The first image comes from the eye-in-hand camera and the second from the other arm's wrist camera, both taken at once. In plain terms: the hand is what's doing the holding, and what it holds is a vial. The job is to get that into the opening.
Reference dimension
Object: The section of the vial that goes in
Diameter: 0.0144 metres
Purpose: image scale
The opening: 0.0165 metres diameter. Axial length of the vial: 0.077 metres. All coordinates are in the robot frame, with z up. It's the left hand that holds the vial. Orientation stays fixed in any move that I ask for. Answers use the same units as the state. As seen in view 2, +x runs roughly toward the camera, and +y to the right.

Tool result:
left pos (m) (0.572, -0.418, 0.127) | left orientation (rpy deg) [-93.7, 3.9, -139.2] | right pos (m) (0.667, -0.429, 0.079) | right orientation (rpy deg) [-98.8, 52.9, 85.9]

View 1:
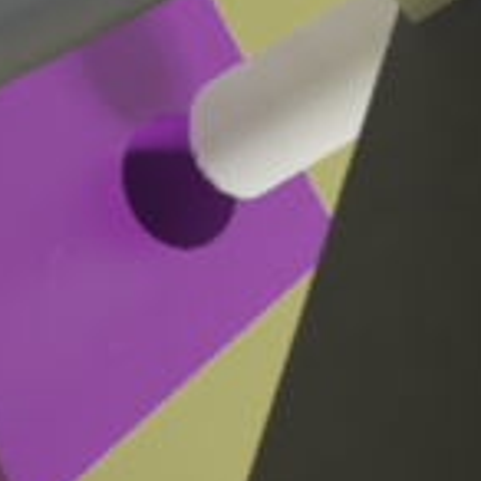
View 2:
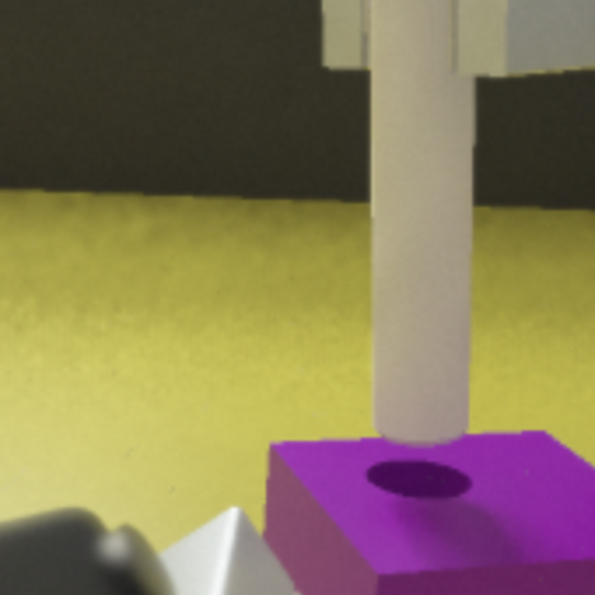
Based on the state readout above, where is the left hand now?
(0.572, -0.418, 0.127)
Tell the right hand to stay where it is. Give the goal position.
(0.667, -0.429, 0.079)
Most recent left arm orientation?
[-93.7, 3.9, -139.2]
